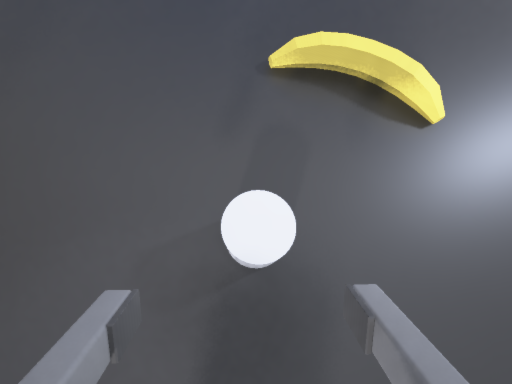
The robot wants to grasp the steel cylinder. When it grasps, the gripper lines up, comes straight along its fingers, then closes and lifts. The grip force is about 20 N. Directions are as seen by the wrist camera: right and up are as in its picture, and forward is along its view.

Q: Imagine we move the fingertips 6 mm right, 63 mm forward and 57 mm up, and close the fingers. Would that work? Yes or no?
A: No
